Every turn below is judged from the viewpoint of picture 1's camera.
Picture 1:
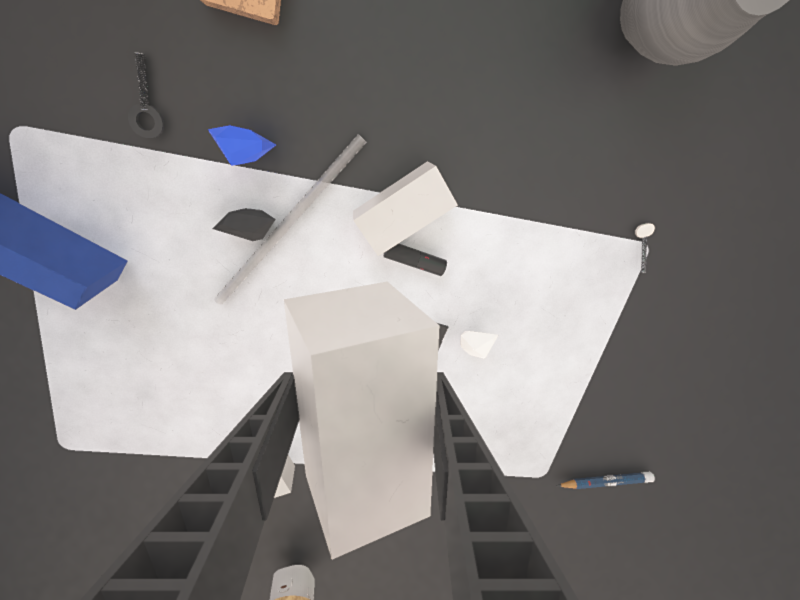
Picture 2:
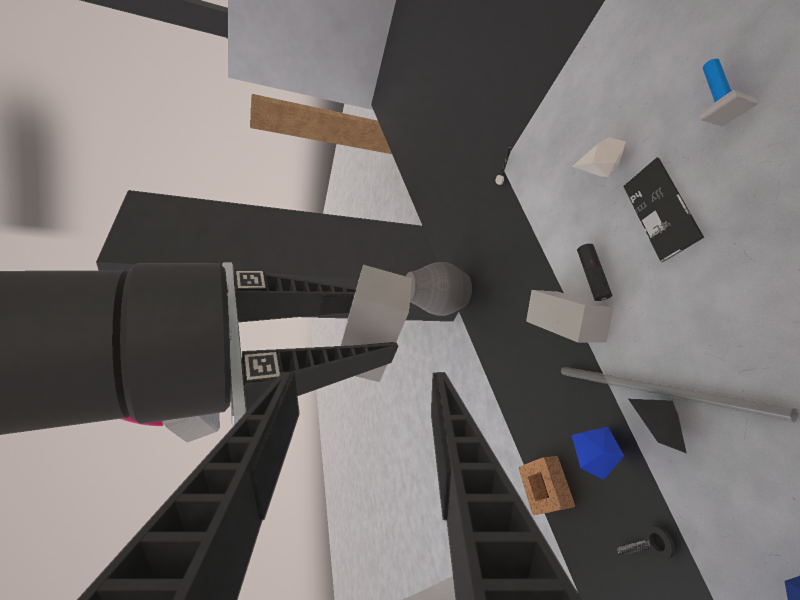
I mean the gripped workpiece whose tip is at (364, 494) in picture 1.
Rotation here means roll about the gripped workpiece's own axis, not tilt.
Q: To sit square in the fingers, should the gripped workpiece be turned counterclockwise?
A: No
